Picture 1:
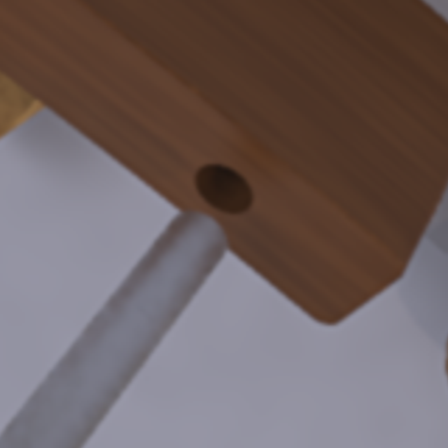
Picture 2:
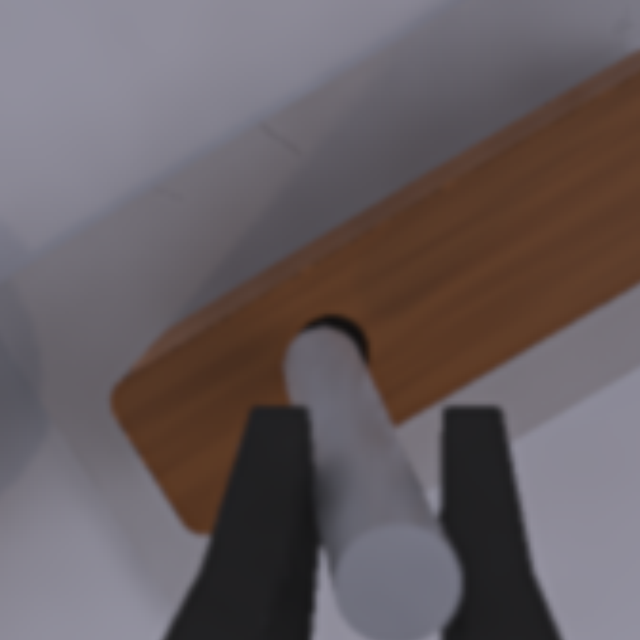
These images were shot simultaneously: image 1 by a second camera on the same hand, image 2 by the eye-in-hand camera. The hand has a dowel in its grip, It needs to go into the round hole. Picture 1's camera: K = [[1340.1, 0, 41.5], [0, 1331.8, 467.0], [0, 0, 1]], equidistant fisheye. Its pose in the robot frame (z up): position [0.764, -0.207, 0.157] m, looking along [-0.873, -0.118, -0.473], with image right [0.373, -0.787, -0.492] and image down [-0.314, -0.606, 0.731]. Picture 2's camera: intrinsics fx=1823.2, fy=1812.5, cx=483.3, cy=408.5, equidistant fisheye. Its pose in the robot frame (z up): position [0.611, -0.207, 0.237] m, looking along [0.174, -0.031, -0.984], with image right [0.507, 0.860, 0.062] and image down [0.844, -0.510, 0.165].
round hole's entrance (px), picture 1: [223, 189]
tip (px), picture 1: [198, 236]
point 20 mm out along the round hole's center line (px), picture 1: [157, 286]
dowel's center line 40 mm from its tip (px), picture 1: [42, 439]
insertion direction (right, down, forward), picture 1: [0.49, -0.73, 0.47]
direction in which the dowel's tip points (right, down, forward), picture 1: [0.50, -0.67, 0.54]
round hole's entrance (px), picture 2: [332, 352]
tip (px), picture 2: [322, 365]
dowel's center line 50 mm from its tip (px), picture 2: [359, 475]
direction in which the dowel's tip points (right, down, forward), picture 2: [-0.15, -0.20, 0.97]
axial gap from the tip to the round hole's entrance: 9.2 mm
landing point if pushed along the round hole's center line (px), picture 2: [324, 354]
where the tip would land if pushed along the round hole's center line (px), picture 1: [227, 194]
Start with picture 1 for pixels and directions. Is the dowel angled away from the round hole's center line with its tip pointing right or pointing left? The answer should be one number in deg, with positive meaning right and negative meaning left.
3
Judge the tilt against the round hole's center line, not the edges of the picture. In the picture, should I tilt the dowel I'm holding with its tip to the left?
Yes
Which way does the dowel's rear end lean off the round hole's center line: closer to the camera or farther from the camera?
closer
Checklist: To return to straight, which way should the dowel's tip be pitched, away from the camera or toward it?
The tip should be pitched 5° toward the camera.
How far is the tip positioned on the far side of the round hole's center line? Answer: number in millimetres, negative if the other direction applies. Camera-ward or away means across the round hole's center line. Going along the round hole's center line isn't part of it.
0.3
